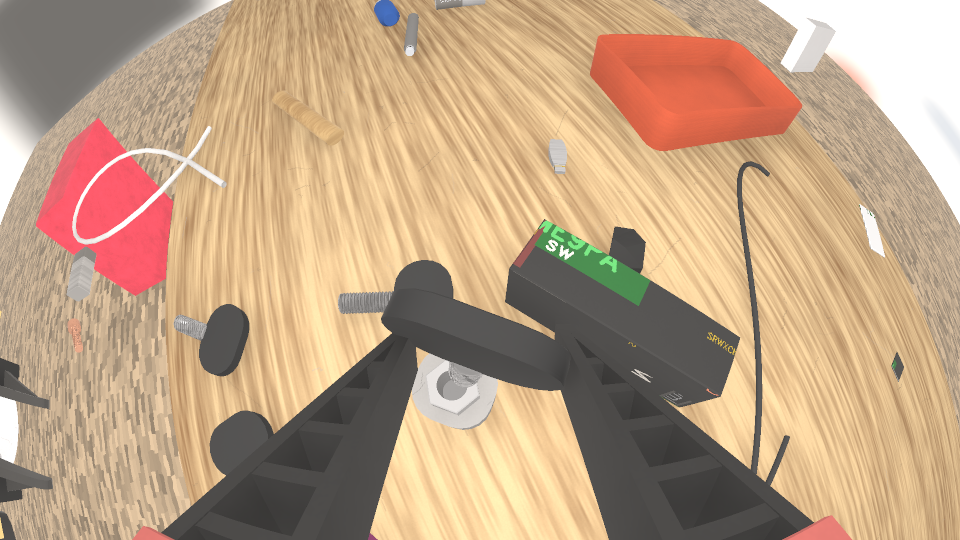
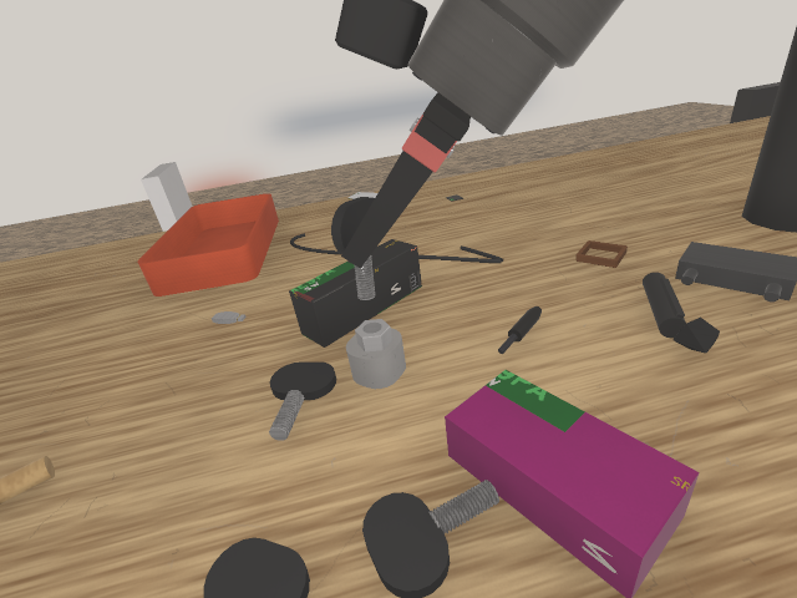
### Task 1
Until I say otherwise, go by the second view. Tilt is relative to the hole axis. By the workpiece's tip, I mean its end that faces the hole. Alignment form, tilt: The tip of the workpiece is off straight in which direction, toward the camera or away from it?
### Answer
The tip is off straight by 5° toward the camera.
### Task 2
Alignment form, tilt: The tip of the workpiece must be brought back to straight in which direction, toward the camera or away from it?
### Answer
The tip must be brought back 5° away from the camera.
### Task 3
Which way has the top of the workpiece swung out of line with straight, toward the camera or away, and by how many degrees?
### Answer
Away from the camera, 5°
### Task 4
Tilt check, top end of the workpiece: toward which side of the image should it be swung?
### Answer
Left
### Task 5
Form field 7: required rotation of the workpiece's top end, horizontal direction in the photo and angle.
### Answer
Left, 4°
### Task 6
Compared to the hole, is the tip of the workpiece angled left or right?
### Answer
Left.
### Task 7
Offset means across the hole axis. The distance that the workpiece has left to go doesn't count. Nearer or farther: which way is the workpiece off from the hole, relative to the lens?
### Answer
Farther
